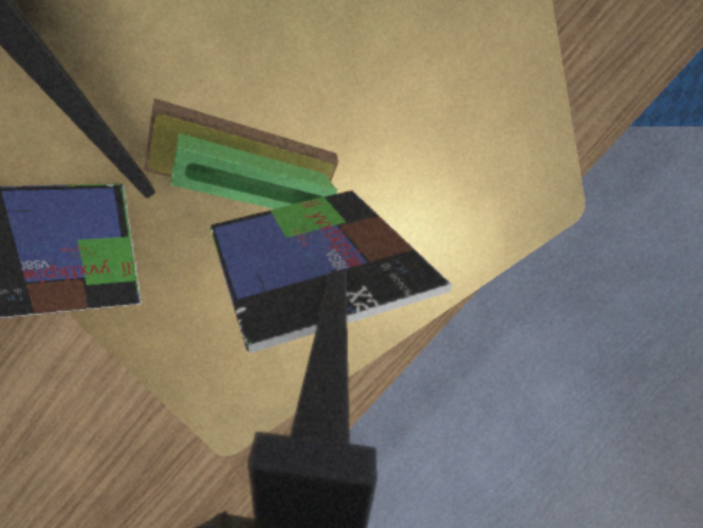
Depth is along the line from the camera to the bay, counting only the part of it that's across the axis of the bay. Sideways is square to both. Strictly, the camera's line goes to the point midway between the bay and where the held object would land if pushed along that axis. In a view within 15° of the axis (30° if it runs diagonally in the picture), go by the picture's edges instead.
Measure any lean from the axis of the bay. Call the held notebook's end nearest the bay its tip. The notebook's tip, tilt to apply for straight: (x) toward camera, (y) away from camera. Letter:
y
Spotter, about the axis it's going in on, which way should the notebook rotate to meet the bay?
Clockwise
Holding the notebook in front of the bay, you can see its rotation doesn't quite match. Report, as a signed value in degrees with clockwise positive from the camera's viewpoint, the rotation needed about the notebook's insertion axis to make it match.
+26 degrees
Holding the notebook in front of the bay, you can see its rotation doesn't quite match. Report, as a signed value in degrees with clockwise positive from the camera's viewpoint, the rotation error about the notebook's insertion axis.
-26 degrees
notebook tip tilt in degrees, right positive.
-4
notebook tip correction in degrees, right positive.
4
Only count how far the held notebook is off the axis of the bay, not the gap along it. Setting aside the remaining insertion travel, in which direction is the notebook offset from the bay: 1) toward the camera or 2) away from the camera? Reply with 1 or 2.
2
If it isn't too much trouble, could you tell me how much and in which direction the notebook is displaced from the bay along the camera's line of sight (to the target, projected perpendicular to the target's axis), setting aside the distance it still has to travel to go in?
7 mm away from the camera
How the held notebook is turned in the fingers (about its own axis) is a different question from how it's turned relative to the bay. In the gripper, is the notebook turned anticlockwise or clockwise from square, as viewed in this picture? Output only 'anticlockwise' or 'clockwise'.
anticlockwise
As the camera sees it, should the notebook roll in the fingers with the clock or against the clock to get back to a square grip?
with the clock
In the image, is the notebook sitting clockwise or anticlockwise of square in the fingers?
anticlockwise
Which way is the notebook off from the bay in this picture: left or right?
right
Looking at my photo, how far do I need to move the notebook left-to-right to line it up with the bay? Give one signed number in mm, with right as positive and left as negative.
-8 mm
